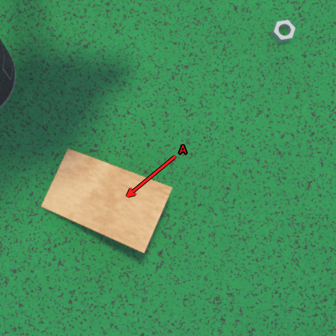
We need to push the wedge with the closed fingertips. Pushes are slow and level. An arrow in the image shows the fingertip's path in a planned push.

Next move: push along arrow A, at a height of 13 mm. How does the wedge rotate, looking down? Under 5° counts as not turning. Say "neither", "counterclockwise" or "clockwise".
neither
